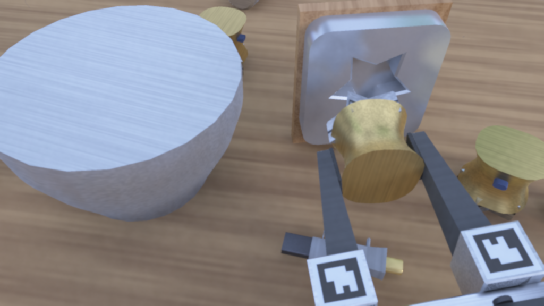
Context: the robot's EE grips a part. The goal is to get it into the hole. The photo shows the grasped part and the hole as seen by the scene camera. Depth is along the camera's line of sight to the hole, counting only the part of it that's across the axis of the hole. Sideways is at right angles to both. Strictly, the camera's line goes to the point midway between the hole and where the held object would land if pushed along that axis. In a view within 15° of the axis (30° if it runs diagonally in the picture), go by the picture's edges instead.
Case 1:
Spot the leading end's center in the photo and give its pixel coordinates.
(364, 113)
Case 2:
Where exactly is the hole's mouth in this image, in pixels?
(372, 84)
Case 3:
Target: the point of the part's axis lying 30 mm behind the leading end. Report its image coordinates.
(378, 170)
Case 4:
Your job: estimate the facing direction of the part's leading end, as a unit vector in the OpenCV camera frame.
[-0.04, -0.75, 0.66]
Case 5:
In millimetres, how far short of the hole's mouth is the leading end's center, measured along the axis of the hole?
22.1 mm
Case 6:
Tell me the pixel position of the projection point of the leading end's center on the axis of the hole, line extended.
(386, 118)
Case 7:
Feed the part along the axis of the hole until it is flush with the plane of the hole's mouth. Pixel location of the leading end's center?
(351, 79)
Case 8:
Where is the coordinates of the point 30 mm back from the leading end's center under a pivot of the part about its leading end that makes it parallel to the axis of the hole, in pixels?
(385, 169)
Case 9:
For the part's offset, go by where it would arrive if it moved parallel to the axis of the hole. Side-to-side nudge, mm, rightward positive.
7.7 mm
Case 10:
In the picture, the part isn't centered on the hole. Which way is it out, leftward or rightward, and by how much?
Leftward, 7.7 mm
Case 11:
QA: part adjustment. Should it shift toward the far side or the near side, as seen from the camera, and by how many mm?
Far side, 7.9 mm
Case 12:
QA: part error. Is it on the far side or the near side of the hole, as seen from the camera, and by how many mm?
Near side, 7.9 mm
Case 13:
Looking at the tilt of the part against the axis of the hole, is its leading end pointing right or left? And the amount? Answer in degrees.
Right, 4 deg
